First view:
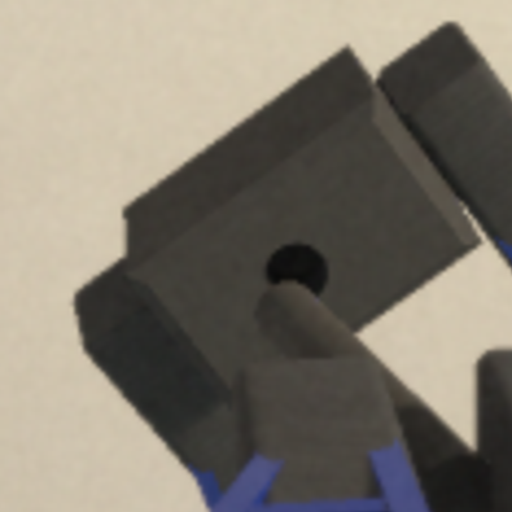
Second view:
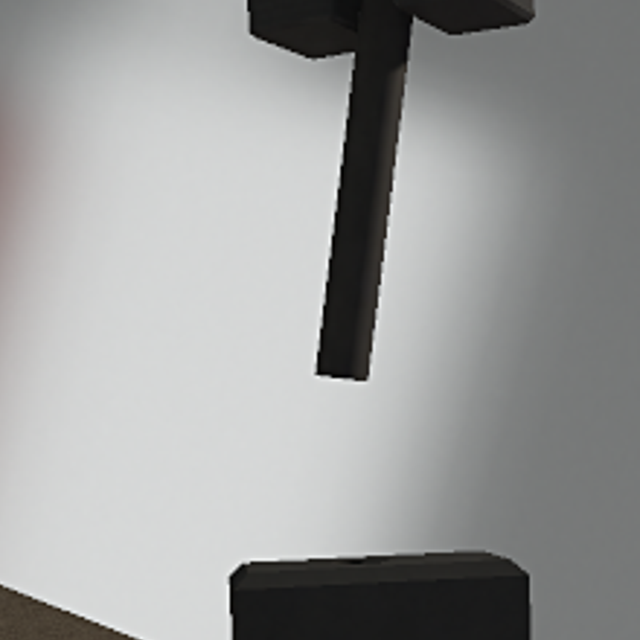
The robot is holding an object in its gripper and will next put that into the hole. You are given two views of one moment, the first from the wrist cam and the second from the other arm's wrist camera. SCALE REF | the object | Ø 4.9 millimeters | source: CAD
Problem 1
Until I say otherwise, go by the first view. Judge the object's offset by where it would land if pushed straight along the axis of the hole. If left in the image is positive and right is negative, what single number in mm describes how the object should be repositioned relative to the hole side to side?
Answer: -1.6 mm
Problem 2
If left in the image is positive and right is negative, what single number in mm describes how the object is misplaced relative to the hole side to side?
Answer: +1.6 mm
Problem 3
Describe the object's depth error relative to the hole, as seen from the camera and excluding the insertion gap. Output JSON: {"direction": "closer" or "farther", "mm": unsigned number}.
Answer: {"direction": "closer", "mm": 2.3}
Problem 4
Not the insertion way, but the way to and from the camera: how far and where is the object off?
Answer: 2.3 mm too close to the camera
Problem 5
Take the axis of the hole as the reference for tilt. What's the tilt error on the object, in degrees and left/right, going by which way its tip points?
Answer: 10.7° left
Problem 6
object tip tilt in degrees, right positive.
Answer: -10.7
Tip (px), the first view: (286, 313)
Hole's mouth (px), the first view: (296, 274)
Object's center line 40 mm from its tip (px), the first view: (456, 490)
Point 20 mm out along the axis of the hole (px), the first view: (316, 349)
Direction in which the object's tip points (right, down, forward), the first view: [-0.22, -0.22, 0.95]
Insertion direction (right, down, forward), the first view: [-0.04, -0.25, 0.97]
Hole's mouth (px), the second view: (359, 561)
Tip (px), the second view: (341, 378)
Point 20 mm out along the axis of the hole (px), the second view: (349, 340)
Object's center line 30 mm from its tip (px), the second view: (381, 58)
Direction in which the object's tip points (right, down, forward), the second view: [-0.12, 0.98, 0.18]
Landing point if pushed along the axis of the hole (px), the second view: (349, 560)
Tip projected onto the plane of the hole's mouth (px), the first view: (271, 253)
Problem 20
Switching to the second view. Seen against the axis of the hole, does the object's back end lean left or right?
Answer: Right
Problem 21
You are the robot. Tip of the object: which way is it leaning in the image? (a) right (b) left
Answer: b
